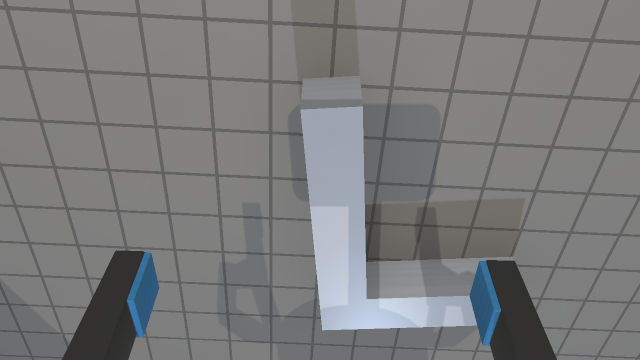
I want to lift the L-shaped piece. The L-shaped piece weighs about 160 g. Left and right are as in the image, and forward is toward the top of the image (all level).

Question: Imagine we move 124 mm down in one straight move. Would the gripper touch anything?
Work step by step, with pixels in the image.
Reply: Path of the gripper's tip: (315, 273) to (320, 55)
Height above the table: 138 mm to 14 mm
Nothing is in the way.
Answer: No.

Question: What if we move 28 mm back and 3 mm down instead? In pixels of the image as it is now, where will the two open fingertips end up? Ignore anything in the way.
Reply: (176, 334) and (454, 341)

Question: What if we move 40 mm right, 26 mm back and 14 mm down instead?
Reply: (322, 299) and (586, 306)
